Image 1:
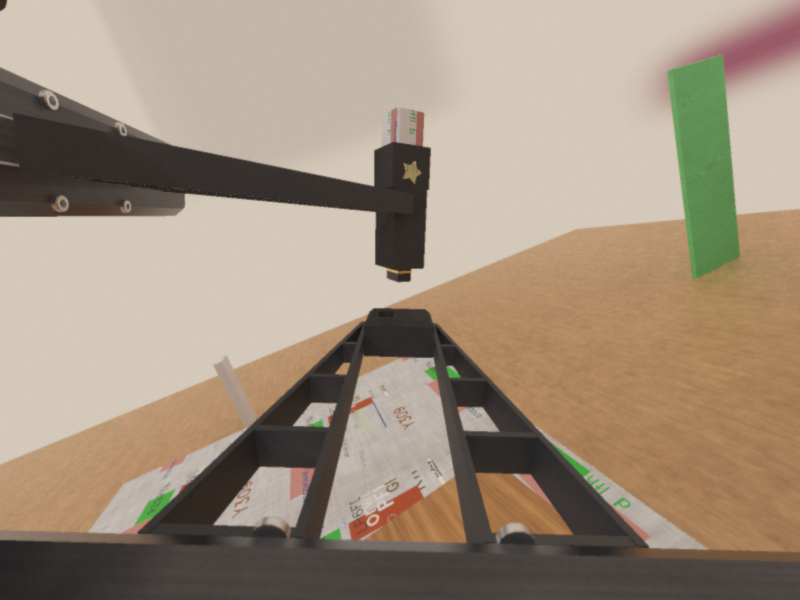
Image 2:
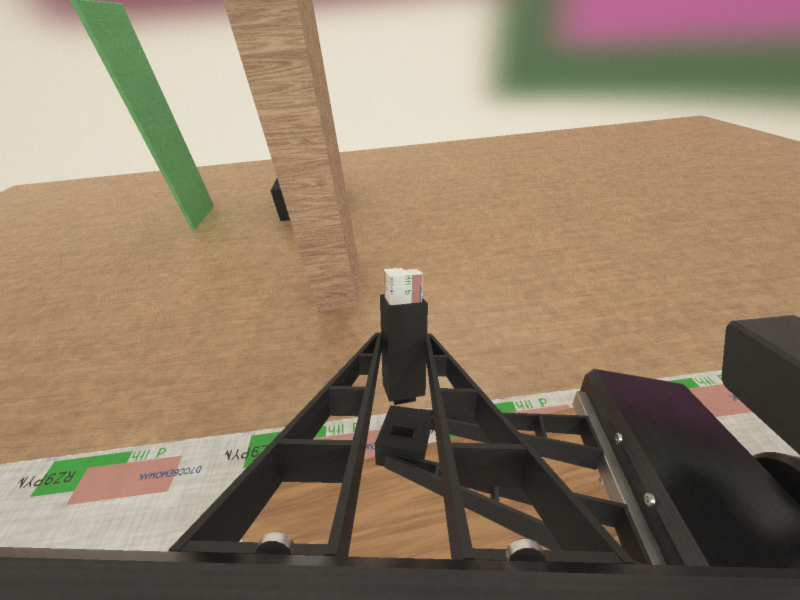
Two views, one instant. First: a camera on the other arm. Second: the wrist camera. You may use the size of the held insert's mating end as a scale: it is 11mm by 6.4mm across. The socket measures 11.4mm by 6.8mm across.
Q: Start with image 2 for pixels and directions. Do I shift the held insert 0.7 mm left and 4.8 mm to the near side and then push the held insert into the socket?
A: No. Turn the held insert 28° clockwise, as seen from its back end. Then make that move, and slide it straight in.

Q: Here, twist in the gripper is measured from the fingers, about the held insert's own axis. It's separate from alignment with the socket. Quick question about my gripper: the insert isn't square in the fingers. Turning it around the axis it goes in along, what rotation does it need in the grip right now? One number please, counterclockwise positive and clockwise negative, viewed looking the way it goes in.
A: -16°

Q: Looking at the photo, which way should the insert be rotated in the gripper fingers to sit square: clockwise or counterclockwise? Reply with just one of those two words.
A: clockwise
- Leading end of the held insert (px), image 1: [398, 280]
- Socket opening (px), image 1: [386, 313]
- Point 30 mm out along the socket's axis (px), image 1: [387, 245]
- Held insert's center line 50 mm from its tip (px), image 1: [401, 157]
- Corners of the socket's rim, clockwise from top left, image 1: [379, 309], [394, 310], [393, 316], [378, 316]
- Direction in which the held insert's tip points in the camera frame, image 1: [-0.03, 0.97, 0.22]
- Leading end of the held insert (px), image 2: [403, 399]
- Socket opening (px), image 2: [402, 430]
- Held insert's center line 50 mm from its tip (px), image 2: [403, 305]
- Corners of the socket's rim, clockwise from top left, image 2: [392, 424], [414, 427], [412, 437], [389, 433]
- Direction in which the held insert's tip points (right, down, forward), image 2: [0.01, 0.94, 0.35]
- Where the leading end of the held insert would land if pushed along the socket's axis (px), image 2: [403, 423]
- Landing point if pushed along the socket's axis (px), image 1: [397, 313]
